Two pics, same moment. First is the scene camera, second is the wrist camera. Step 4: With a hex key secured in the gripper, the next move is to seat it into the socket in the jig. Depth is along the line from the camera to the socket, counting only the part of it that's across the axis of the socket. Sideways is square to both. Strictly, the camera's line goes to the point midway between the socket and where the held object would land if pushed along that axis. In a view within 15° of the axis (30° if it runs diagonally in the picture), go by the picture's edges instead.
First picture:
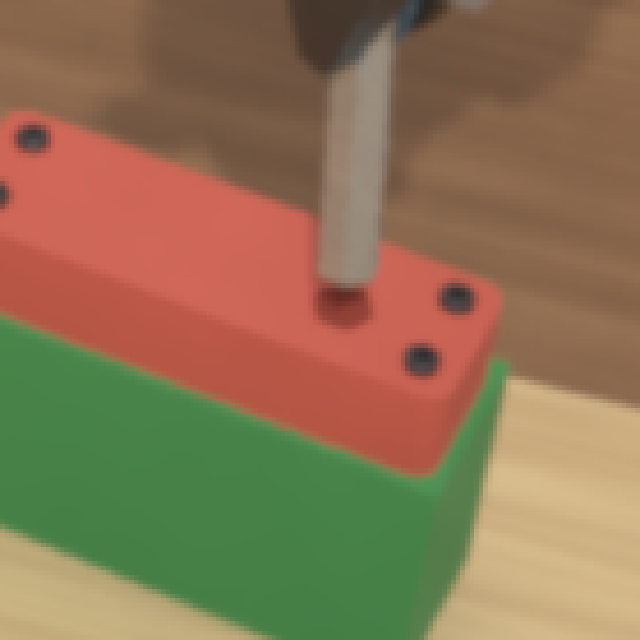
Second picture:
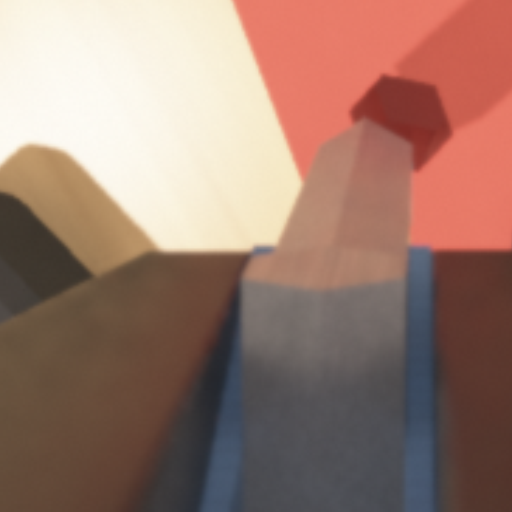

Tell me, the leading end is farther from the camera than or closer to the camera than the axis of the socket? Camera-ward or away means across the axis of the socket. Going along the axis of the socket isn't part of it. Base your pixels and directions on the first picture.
Closer
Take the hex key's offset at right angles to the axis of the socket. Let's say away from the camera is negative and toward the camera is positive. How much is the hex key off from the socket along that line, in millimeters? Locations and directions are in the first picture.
+1.7 mm
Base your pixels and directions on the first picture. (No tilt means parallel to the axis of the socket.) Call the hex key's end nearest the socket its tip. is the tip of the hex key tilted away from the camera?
no
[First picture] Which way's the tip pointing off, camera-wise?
Toward the camera.
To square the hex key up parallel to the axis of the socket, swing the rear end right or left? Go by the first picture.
Right
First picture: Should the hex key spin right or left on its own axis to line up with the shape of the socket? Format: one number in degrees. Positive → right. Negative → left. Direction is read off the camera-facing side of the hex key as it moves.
+18.6
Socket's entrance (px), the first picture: [342, 306]
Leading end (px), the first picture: [348, 272]
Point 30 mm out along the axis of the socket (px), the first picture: [370, 141]
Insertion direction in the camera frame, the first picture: [-0.01, 0.69, 0.72]
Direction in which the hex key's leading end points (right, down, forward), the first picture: [0.02, 0.85, 0.52]
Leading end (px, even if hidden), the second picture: [365, 170]
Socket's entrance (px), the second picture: [400, 123]
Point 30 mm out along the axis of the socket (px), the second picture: [323, 285]
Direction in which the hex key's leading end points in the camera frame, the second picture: [0.00, -0.04, 1.00]
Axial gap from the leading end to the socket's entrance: 8.1 mm
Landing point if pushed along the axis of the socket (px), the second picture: [384, 133]
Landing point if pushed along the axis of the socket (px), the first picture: [341, 315]
